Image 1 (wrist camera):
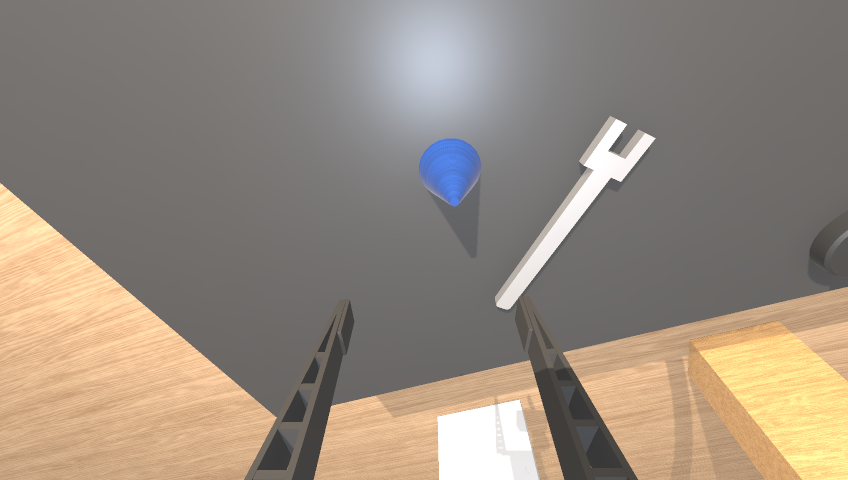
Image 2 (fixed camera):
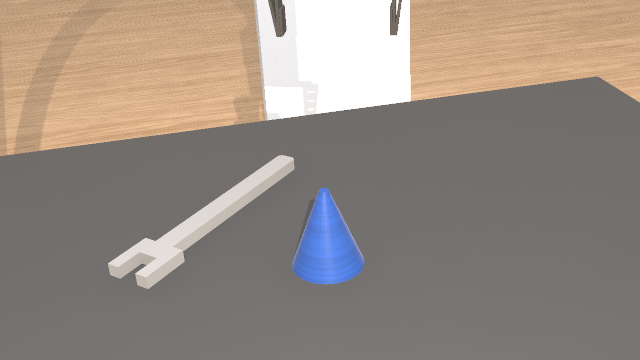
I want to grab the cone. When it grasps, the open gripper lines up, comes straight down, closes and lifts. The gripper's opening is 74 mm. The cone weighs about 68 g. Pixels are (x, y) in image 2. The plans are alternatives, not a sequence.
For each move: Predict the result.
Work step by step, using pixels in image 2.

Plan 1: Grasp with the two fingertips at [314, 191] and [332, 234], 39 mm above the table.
Way in: clear.
The fingers overlap it by 31 mm from their tips.
Width at the pads: 29 mm
Once gripped, the pads press on it about 20° from head-on.
Weight: about 68 g
Center of mass: [326, 243], 1 mm horizontally from the middle of where it's gripped
The pads can hold that.
Answer: It's held firmly, and lifts cleanly.

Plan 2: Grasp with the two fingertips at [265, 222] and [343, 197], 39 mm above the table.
Way in: clear.
Between the pads: nothing. They close 7 mm to the side of it.
Answer: The fingers miss it, and close on air.
